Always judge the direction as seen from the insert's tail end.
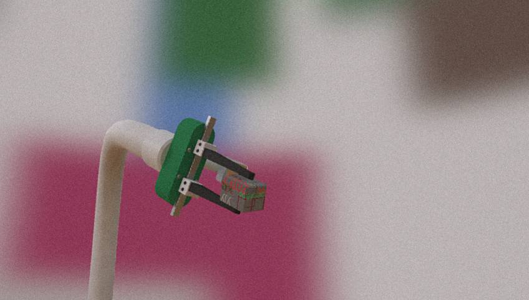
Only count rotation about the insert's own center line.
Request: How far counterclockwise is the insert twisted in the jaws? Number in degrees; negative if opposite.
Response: -18
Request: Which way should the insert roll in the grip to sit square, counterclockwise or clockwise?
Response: Counterclockwise
